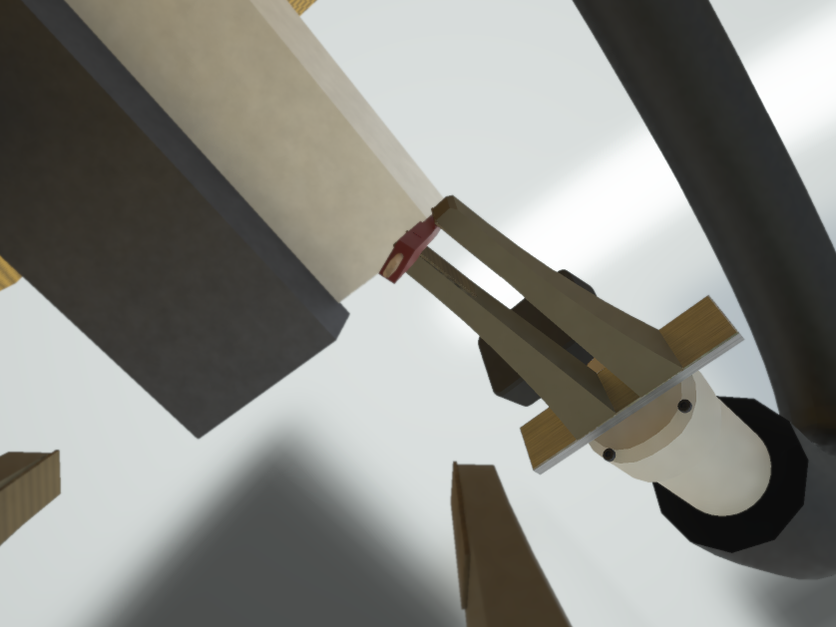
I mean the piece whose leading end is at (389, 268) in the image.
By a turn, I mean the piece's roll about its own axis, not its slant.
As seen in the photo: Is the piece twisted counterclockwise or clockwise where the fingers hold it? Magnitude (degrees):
16.0° counterclockwise
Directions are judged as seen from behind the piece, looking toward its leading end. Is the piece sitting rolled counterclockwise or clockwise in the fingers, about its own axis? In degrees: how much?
16.0° clockwise
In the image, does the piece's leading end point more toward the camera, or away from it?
toward
